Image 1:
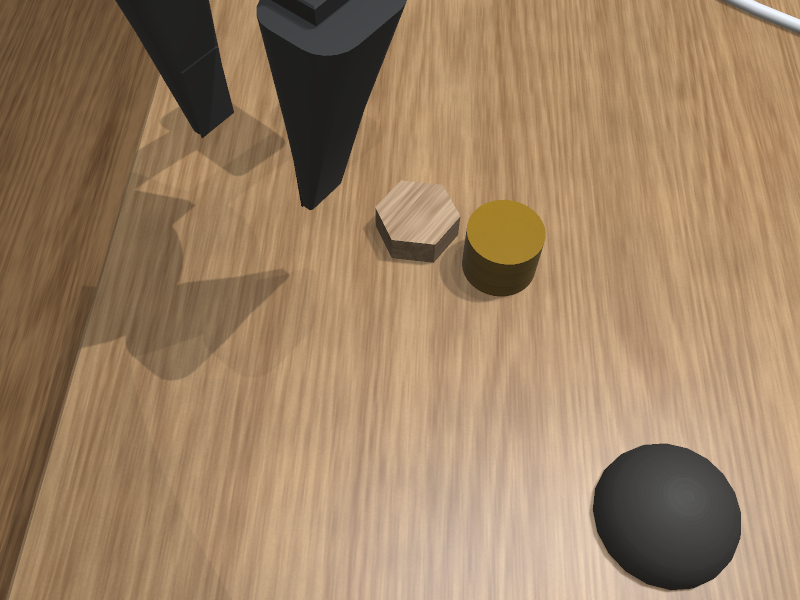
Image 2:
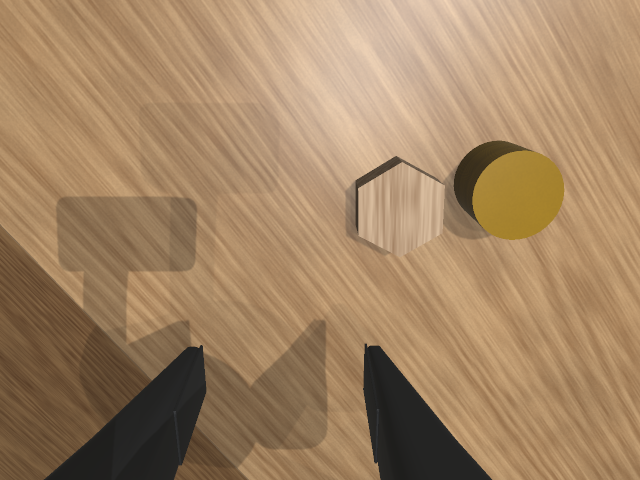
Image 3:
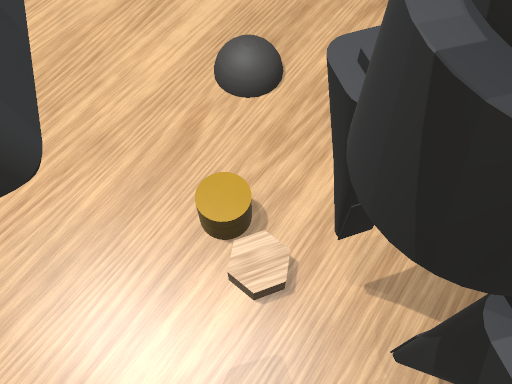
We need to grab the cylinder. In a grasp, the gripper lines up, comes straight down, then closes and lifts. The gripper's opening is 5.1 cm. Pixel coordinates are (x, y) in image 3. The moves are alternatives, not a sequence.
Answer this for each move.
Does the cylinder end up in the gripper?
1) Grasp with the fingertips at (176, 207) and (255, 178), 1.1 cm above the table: Yes
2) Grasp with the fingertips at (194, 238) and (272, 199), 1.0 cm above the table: Yes
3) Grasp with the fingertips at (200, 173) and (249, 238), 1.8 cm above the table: Yes
